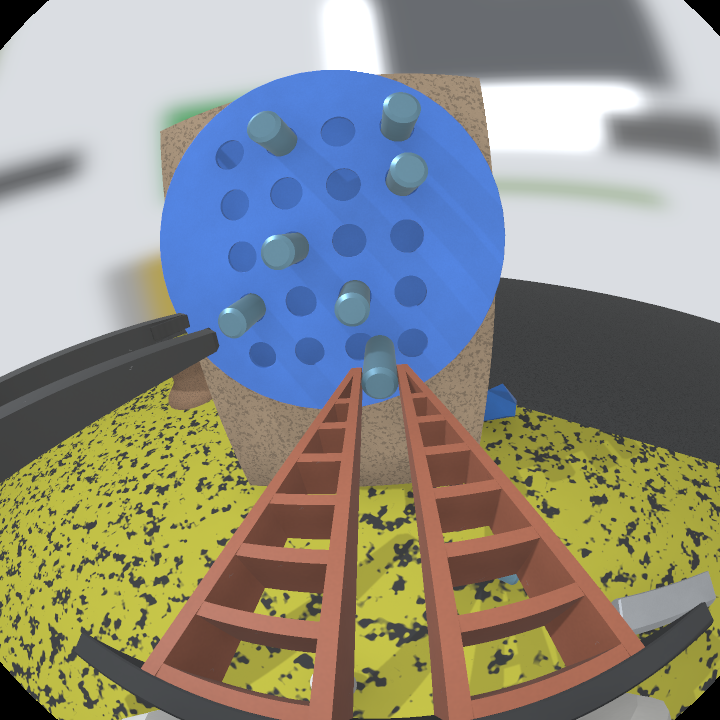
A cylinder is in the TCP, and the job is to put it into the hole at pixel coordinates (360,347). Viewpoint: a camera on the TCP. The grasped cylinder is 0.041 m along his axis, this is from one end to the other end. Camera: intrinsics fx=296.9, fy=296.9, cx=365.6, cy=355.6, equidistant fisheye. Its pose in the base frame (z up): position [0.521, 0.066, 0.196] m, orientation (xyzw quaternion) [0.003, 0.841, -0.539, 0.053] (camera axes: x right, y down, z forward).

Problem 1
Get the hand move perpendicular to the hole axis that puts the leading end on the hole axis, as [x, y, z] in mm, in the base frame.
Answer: [10.6, 0.4, -0.9]

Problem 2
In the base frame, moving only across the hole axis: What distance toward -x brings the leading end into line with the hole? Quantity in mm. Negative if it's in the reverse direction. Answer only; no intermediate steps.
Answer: -10.6

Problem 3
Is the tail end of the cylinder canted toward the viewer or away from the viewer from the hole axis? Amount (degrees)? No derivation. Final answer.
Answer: 0°

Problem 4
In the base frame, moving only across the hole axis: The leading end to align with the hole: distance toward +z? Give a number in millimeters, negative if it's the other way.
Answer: -0.9

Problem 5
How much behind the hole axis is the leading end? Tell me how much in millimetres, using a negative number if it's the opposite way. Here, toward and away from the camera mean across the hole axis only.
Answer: -1.9

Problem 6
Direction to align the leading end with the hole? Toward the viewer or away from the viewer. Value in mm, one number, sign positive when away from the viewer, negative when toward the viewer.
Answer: 1.9

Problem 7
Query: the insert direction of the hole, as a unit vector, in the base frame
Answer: [0.04, -1.00, 0.00]

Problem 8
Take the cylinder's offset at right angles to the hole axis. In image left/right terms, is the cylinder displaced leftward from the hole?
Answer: No

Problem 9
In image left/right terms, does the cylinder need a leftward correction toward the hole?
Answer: Yes

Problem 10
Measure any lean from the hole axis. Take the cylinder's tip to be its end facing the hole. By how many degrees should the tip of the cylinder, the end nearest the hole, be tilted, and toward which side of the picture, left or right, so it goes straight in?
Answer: 2° to the left

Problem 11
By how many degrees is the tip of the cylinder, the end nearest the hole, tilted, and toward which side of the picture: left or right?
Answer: 2° to the right
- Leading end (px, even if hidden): [379, 347]
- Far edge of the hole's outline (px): [360, 361]
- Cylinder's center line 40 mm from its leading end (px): [379, 384]
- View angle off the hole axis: 23°
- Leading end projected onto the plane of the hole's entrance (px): [379, 344]
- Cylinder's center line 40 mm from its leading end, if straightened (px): [382, 384]
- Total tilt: 2°
